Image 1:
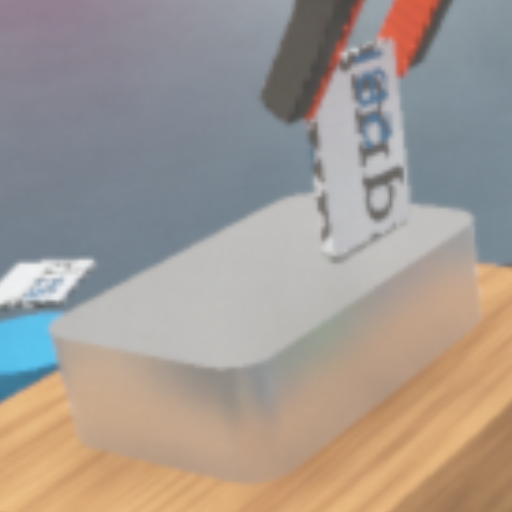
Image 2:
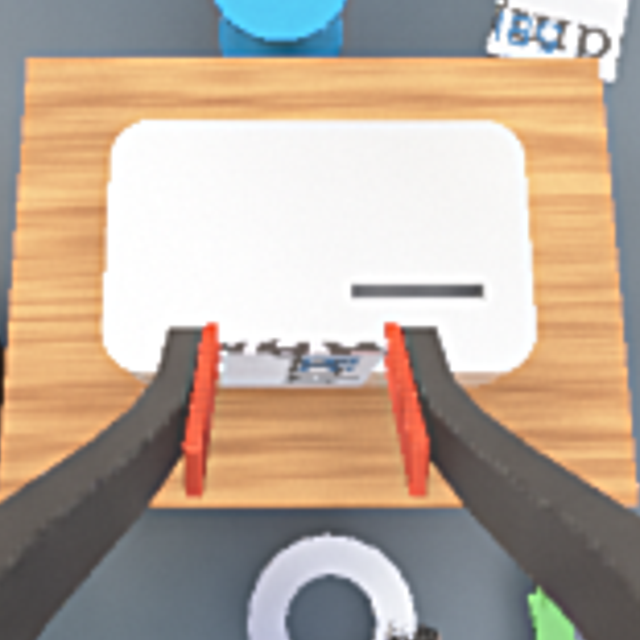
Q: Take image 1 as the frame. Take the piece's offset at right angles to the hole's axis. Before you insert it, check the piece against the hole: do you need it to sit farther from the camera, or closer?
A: Farther

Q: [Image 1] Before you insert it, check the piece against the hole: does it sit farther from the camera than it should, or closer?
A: Closer

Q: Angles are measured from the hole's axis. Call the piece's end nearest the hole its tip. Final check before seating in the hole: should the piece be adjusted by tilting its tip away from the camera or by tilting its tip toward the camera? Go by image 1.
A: It should be adjusted by tilting its tip 3° away from the camera.
